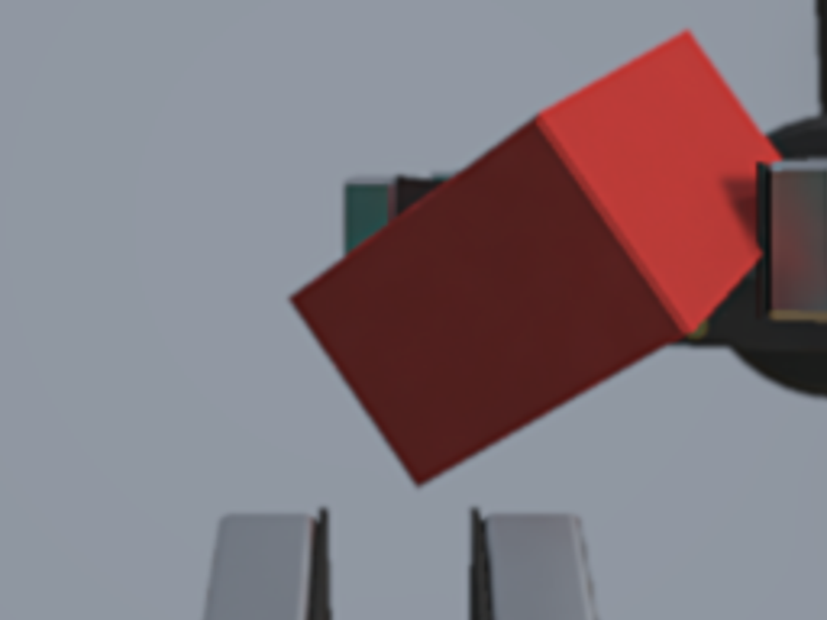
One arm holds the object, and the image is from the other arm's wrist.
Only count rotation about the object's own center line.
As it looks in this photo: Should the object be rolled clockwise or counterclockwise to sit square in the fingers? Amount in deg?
30.0 deg clockwise
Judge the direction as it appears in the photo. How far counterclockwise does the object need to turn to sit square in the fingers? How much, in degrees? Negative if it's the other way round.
-30.0
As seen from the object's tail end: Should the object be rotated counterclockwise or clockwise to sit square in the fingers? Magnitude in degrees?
30.0 deg counterclockwise
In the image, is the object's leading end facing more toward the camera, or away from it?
Toward
